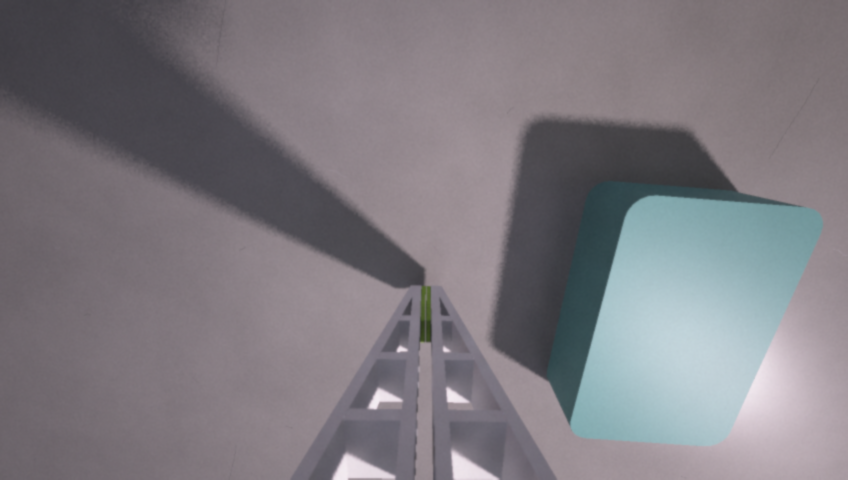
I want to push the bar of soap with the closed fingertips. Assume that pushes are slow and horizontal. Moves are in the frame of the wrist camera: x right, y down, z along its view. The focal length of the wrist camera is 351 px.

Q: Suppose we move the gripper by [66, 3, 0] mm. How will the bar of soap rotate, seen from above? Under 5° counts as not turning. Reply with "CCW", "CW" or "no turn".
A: no turn
